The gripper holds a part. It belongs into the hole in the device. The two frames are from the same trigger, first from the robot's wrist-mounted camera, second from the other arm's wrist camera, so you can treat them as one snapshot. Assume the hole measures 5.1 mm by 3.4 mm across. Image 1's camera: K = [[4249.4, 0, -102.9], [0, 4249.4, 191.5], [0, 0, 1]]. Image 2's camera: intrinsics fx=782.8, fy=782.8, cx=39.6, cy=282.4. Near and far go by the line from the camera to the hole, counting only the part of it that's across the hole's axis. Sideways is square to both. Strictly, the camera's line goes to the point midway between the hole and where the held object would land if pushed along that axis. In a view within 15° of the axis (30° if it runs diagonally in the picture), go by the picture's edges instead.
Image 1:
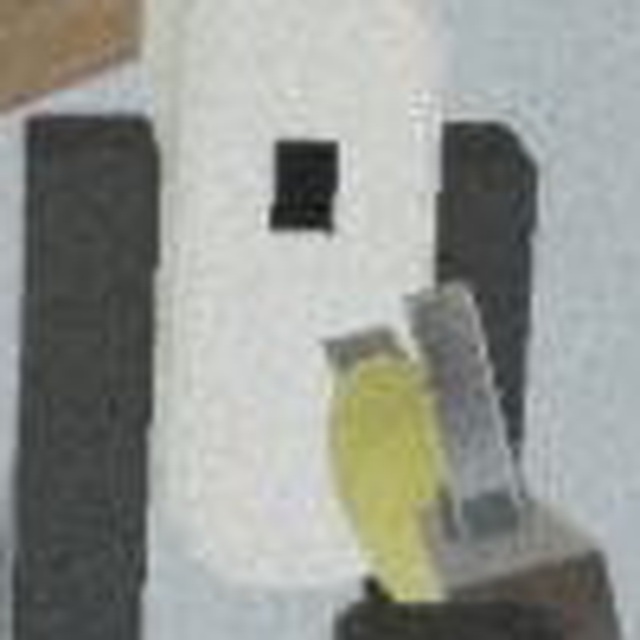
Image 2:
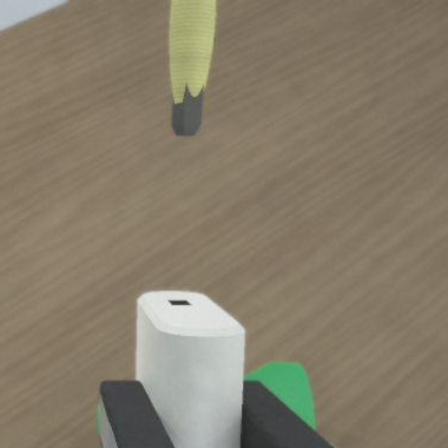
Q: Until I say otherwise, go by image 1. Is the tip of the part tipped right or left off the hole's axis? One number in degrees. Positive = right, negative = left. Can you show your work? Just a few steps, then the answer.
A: Tip at (361, 371)
30 mm back along its center line: (477, 578)
If it were straight, that would be at (443, 605)
The difference has a component of 40.8 px right
At about 26.39 px/mm, that's 40.8 / 26.39 = 1.5 mm
Its back end leans asin(1.5 / 30) = 3° that way, so its tip points left
Answer: -3

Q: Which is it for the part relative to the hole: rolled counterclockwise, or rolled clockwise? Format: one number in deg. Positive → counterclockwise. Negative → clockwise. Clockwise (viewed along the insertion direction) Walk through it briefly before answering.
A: Across its tip, its midline runs from (340, 377) to (383, 366)
Matched to the hole, that would run from (339, 371) to (383, 372)
So it's rolled about 16° counterclockwise
Answer: 16

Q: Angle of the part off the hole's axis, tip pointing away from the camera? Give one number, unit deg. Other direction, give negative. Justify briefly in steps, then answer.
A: If it were straight, the part would be seen about 18° from end-on
It's seen about 17° from end-on
Its back end leans 18 - 17 = 1° toward the camera, so its tip points away from the camera
Answer: 1

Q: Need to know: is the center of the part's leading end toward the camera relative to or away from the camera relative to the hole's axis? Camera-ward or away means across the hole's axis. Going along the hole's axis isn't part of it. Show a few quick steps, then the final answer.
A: Image 1: tip at (361, 371), hole at (304, 186)
Image 2: tip at (185, 135), hole at (179, 302)
Let g be the gap along the axis, d the offset away from image 1's camera, and s the offset to the right in image 1
s ≈ -0.4 mm
In image 1 it looks 8.7 mm out along the axis: 0.27 g + 0.96 d = 8.7
In image 2 it looks 27.6 mm out along the axis: 0.98 g - 0.15 d + 0.09 s = 27.6
Solving: g = 28.4 mm, d = 1.1 mm
Answer: away
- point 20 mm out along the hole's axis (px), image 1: (343, 296)
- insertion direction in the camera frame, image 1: [0.00, -0.26, 0.97]
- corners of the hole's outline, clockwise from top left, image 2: (167, 299), (186, 299), (192, 305), (171, 305)
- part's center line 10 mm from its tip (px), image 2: (189, 74)
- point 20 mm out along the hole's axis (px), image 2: (182, 185)
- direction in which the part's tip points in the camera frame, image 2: [-0.04, 0.99, 0.12]
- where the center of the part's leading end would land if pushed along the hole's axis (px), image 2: (180, 303)
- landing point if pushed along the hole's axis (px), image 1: (304, 208)

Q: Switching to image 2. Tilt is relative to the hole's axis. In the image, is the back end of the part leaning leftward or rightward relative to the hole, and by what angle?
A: Rightward, 2°

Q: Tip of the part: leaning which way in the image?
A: Left
